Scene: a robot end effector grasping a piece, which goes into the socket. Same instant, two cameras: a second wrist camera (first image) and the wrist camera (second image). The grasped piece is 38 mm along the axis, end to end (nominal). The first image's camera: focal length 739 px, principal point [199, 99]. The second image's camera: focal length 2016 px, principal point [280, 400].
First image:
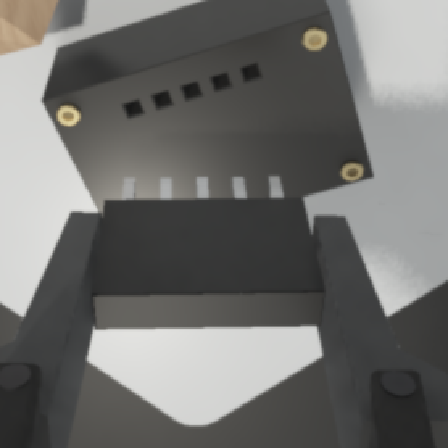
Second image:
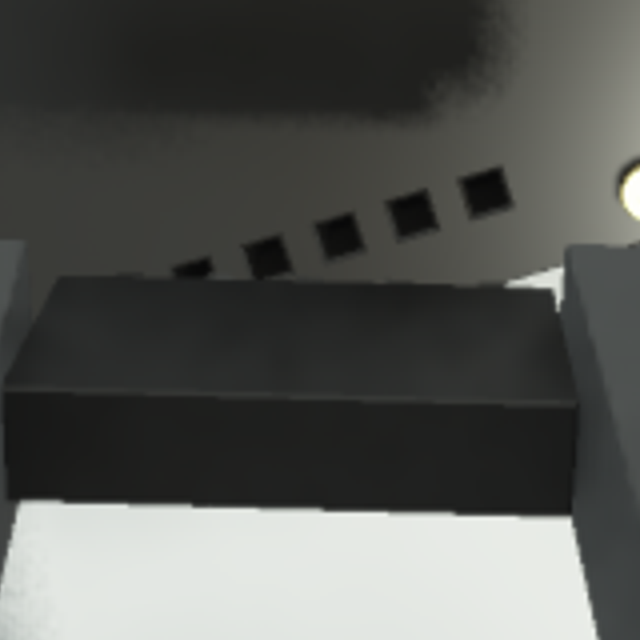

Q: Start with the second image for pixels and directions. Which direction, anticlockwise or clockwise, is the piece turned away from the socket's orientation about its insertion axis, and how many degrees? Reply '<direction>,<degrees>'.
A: clockwise,19
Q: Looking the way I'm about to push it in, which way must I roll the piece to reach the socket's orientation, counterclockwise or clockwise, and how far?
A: Counterclockwise, 19°.
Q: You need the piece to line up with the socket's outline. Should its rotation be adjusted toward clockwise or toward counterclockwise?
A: It should be adjusted toward counterclockwise.
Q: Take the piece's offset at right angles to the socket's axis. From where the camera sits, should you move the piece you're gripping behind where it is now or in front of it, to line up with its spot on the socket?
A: Behind
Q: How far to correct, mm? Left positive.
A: -2 mm
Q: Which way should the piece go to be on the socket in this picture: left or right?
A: right
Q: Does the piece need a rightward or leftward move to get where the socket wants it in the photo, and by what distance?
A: Rightward, 2 mm
